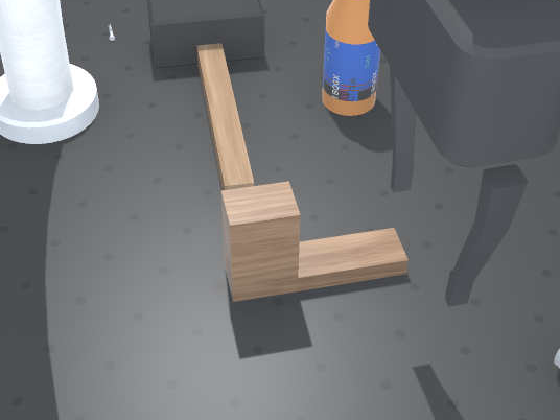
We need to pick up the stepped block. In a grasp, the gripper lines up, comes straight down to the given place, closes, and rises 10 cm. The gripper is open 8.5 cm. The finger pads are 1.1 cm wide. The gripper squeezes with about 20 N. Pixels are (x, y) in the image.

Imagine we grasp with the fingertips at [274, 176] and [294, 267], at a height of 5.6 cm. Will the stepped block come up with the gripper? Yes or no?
Yes
